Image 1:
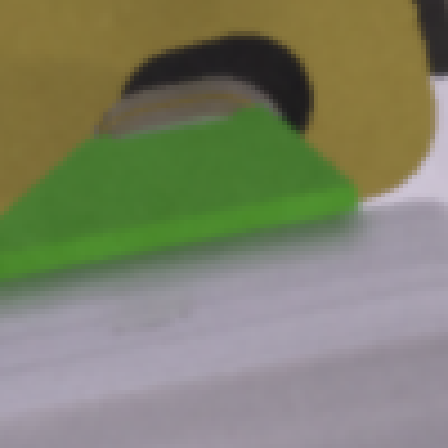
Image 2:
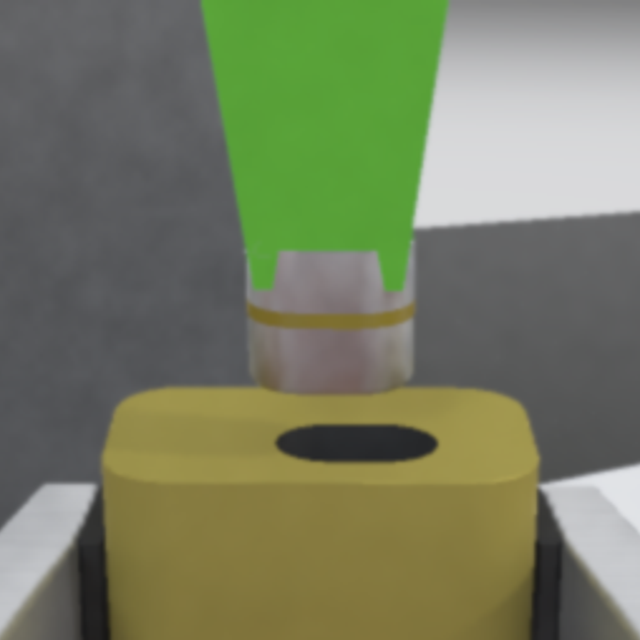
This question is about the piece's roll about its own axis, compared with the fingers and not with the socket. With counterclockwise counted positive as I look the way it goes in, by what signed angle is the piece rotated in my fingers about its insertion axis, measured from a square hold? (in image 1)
12°
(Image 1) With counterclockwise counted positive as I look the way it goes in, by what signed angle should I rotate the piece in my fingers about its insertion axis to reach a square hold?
-12°
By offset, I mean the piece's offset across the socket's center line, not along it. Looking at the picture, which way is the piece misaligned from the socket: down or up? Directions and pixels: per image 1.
Down
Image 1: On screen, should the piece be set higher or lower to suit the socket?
higher
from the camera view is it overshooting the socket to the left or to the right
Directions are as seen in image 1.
to the left
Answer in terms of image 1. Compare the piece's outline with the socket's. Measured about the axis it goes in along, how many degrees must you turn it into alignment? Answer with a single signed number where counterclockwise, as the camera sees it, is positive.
+3 degrees
